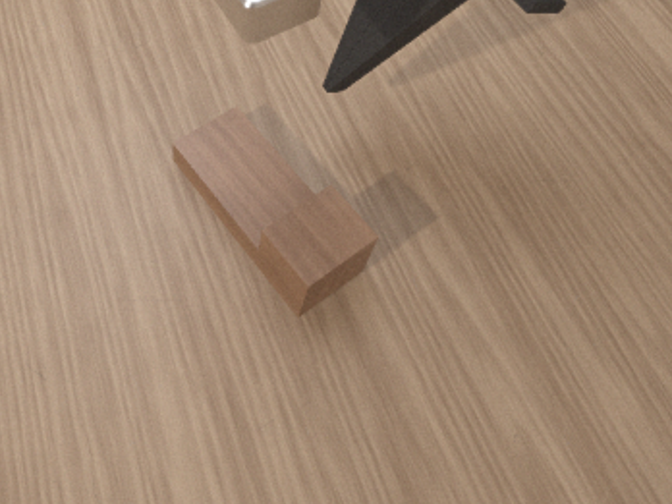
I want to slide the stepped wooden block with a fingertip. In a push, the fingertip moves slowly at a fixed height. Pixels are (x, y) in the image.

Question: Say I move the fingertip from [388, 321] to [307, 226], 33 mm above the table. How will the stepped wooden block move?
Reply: It slides along with almost no turn.
